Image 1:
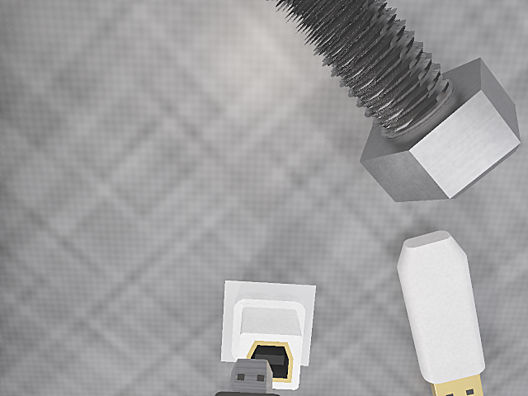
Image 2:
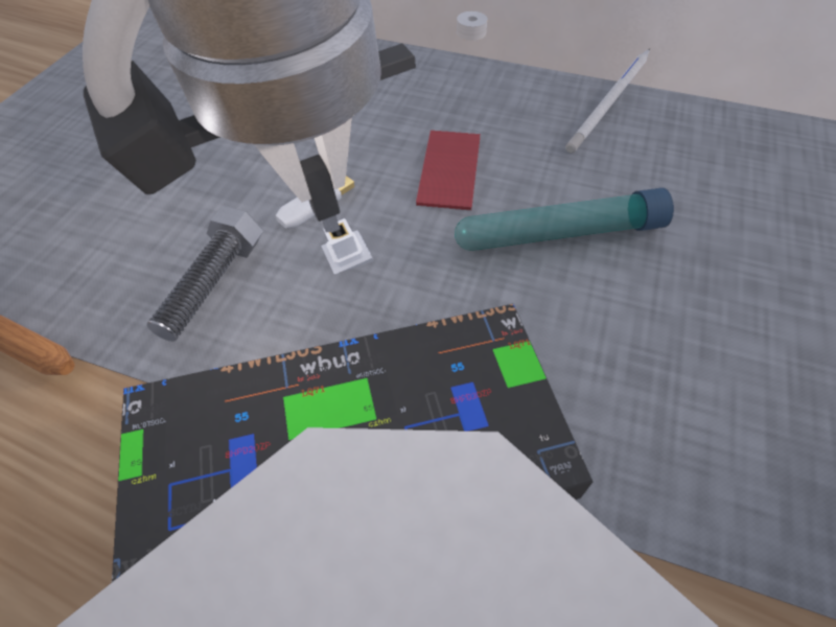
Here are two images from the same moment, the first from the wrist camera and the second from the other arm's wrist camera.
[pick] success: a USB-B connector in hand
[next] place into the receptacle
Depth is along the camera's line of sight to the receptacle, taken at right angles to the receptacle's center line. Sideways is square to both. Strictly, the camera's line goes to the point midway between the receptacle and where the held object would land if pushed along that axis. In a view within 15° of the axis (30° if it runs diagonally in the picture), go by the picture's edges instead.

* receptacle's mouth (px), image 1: (269,361)
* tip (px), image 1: (252,374)
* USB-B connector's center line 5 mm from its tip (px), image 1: (250,392)
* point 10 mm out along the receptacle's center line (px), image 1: (271,390)
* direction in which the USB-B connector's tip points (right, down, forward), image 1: [0.03, -0.24, 0.97]
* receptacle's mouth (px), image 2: (338,231)
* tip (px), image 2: (330,226)
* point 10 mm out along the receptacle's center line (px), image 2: (333,218)
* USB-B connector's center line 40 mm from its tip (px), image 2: (313,168)
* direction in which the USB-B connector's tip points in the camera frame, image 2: [0.06, 0.52, 0.85]
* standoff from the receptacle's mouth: 9.4 mm
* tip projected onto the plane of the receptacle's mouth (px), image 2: (335,238)
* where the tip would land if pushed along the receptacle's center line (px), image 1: (252,348)
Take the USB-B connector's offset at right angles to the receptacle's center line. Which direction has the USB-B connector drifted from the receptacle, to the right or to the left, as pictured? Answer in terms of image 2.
It has drifted to the left.
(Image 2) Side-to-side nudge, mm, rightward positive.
2.6 mm
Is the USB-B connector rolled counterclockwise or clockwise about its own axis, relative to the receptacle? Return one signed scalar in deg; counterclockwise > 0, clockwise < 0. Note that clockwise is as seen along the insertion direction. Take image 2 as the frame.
2
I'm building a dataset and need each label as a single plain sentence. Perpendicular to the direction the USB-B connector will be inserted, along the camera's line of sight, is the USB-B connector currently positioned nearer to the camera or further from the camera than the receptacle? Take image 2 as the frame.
It is positioned nearer to the camera.
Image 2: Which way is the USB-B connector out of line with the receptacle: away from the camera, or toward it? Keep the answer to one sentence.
It is out of line toward the camera.
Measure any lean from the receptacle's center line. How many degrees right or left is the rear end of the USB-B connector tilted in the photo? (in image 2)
4° right.
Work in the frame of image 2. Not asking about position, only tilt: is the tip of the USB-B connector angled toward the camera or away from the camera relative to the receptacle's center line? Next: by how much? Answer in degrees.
away, 2°
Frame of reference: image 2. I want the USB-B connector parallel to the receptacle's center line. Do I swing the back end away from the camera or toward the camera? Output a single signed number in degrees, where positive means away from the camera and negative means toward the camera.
2
